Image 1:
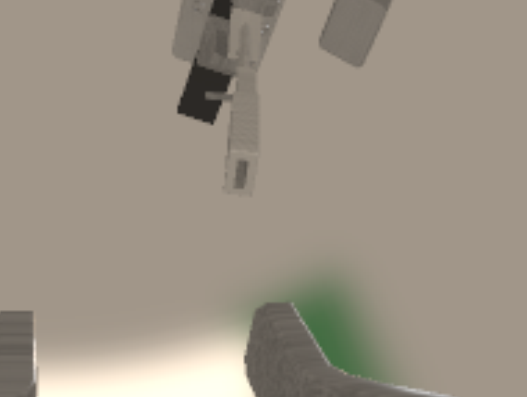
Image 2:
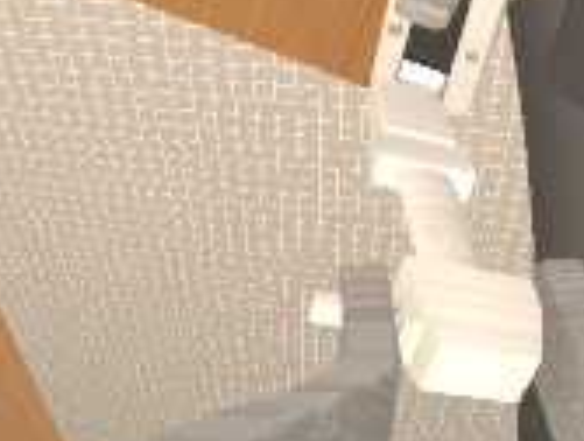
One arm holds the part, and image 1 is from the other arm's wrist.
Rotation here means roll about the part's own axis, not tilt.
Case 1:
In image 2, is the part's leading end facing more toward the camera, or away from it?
away

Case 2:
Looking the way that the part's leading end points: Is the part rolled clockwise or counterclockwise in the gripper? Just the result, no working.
clockwise

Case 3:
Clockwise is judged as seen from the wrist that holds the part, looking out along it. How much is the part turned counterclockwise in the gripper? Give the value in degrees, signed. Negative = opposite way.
-14
